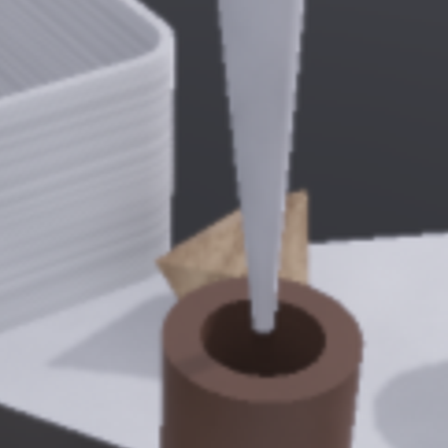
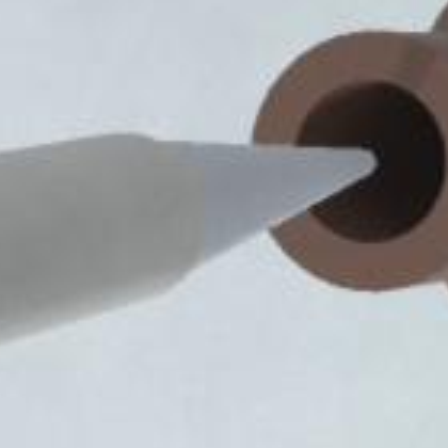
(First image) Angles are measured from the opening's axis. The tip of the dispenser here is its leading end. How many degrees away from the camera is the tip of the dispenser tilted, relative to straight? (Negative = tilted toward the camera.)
-4°

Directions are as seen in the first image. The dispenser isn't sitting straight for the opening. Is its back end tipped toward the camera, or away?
Away

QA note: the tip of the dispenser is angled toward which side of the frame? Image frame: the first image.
Right

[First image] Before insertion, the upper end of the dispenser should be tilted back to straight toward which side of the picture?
Right
